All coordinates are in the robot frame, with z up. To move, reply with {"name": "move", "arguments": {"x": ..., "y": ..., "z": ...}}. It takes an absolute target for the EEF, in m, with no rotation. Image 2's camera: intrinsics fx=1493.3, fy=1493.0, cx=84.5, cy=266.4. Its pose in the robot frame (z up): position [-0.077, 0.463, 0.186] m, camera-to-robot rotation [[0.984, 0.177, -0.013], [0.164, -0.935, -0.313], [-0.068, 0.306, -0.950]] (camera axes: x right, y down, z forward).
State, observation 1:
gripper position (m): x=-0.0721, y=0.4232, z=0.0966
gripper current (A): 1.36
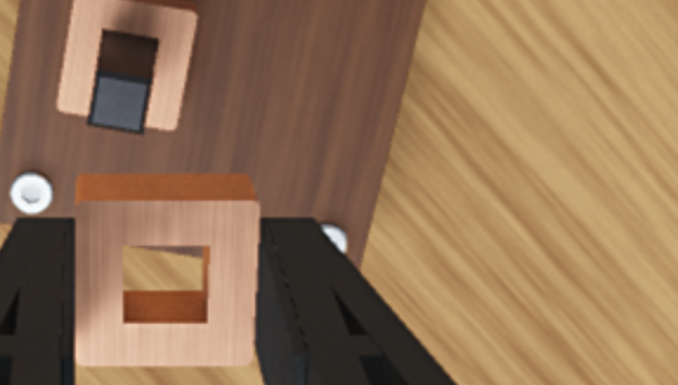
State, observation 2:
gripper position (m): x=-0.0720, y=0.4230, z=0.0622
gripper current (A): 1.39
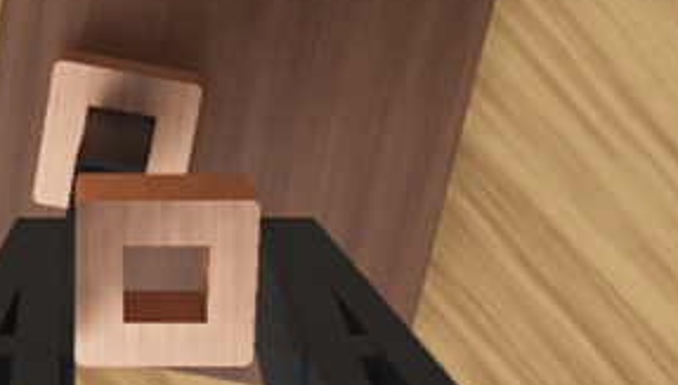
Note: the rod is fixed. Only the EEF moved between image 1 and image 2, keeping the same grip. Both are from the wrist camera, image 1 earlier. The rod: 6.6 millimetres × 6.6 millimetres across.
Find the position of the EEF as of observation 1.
x=-0.0721, y=0.4232, z=0.0966
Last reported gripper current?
1.39 A
